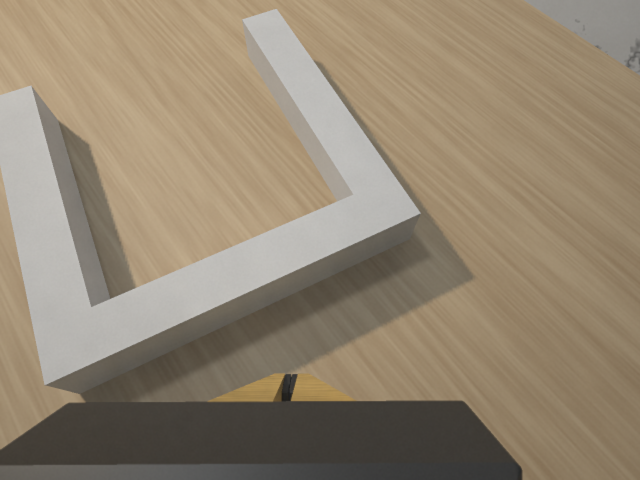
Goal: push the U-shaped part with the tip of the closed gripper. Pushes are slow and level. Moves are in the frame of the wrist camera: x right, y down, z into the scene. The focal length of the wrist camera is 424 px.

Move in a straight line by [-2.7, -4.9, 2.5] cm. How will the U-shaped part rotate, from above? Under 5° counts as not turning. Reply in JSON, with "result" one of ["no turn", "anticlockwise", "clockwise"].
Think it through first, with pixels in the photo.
The push goes from [291, 379] to [235, 251].
In the photo, it goes mostly up.
The center of mass is at [207, 195].
The push's line passes through the center of mass.
Pushing up, through the center of mass, slides it with almost no turn.
Answer: {"result": "no turn"}
